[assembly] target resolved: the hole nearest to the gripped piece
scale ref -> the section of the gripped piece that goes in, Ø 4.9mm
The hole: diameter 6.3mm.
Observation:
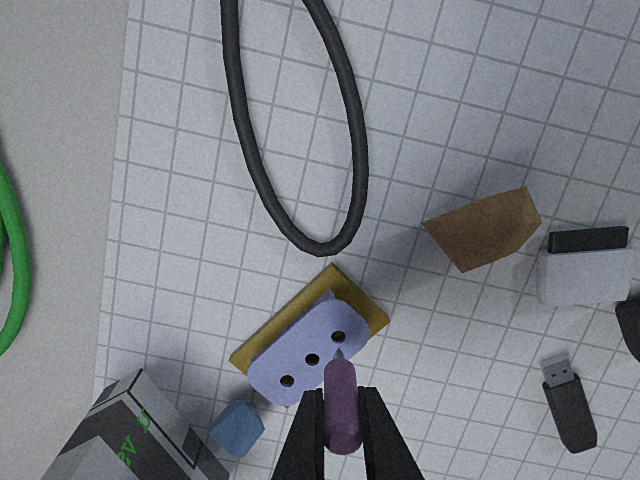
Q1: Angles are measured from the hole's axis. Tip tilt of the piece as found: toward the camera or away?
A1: As found, the tip is tilted 2° away from the camera.
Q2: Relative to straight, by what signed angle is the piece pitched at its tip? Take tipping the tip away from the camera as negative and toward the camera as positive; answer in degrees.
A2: -2°
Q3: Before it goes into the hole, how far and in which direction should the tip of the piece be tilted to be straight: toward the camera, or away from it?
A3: 2° toward the camera
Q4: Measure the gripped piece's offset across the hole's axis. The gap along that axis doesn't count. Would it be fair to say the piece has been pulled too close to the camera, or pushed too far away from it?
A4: pushed
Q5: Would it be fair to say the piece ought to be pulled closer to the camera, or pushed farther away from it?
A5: pulled
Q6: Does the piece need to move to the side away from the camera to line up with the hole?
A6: No
